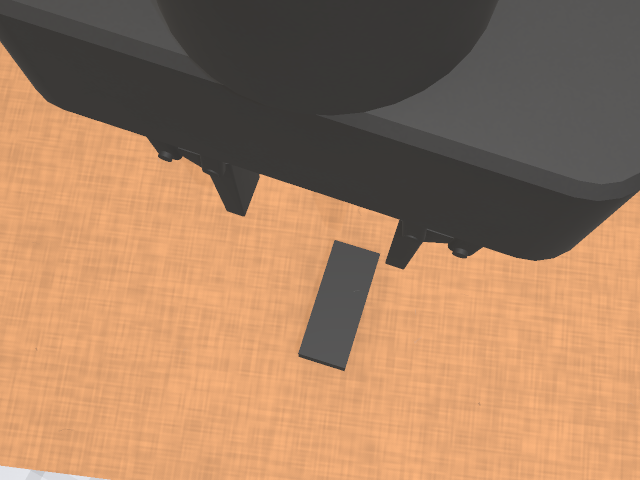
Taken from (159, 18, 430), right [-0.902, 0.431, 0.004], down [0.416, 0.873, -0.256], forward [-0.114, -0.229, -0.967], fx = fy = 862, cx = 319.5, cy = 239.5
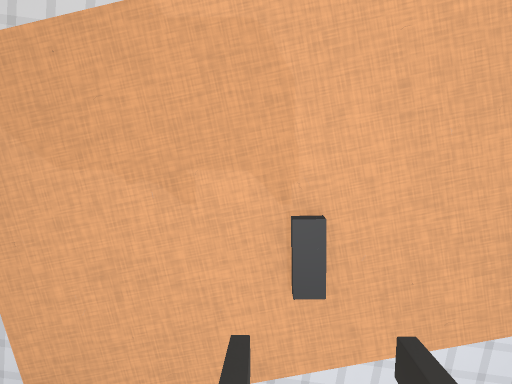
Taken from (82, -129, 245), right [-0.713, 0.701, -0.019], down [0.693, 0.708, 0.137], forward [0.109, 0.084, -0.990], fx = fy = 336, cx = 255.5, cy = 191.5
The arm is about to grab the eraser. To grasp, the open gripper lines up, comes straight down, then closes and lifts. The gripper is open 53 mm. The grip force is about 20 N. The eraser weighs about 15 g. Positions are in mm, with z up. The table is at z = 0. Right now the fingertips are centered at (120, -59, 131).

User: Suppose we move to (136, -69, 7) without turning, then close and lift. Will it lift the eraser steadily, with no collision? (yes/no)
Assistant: no

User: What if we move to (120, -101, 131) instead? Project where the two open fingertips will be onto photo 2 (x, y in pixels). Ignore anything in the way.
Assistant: (168, 278) and (317, 279)
